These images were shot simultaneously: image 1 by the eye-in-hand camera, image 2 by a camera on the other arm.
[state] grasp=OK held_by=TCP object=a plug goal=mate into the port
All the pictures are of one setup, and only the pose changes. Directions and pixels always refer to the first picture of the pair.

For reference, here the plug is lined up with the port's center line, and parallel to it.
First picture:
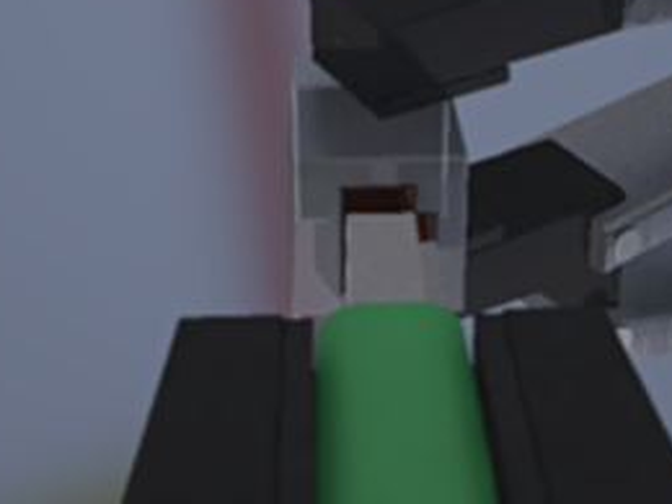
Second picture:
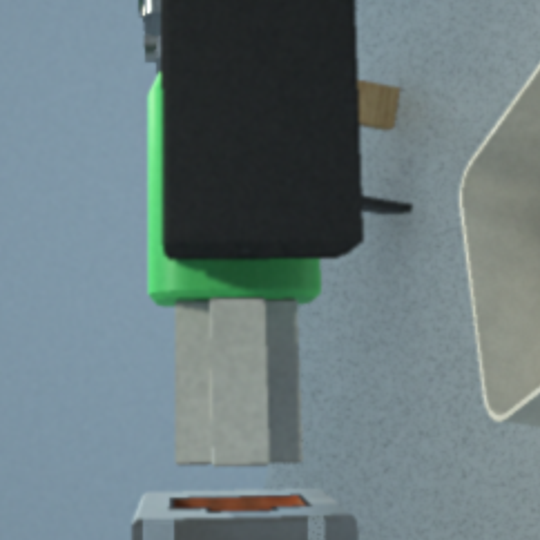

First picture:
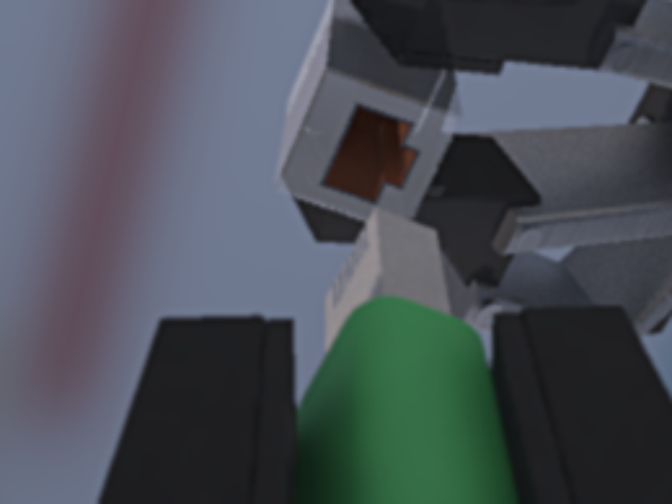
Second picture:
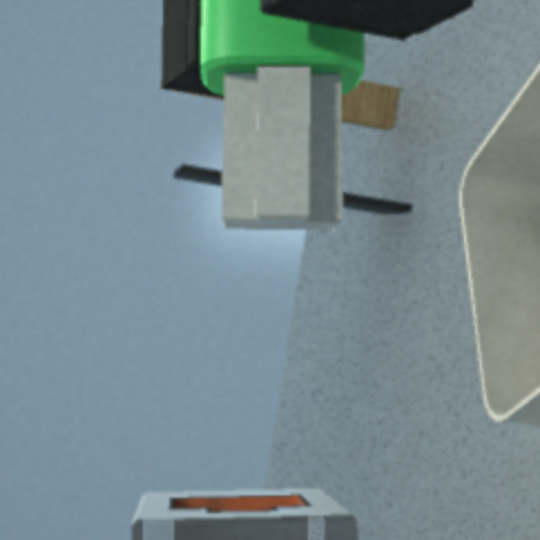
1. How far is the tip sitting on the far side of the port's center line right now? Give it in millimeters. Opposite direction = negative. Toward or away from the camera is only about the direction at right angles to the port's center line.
-4.5
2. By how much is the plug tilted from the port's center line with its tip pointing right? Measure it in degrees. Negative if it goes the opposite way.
-3
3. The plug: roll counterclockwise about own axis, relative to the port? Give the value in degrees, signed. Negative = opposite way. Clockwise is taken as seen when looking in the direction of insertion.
-4
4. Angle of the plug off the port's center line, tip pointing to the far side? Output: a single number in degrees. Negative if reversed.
1
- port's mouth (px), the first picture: [366, 154]

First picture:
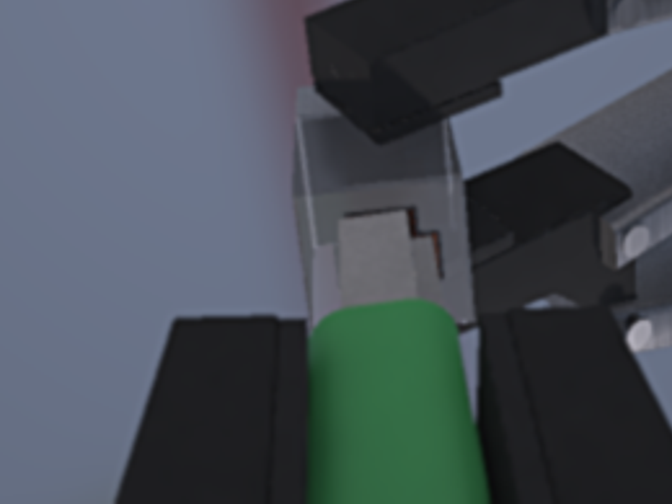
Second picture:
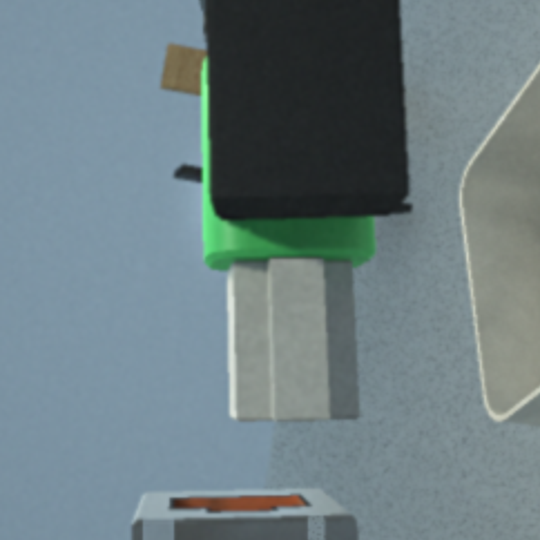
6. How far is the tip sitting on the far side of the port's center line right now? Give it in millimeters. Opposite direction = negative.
-5.5
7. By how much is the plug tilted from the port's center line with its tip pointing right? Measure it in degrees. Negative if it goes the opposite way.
0
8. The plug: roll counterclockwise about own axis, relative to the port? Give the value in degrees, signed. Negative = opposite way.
2
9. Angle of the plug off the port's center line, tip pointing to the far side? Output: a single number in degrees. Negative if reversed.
0
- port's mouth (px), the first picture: [385, 260]

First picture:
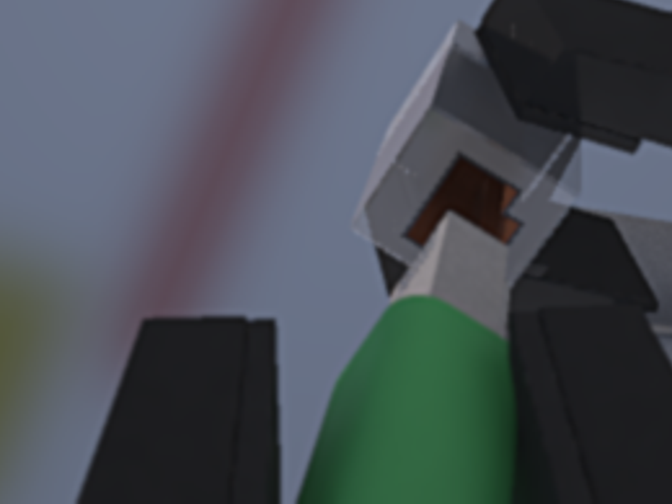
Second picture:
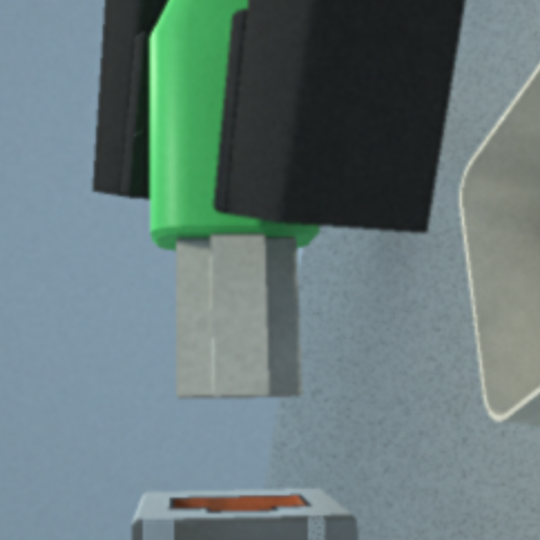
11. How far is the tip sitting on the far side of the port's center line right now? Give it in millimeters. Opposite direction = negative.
-0.1
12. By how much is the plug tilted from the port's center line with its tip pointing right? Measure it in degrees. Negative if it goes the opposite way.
0
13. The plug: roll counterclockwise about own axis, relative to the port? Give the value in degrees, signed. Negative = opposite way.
0
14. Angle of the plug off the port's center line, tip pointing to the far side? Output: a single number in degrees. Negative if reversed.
0
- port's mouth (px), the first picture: [460, 213]
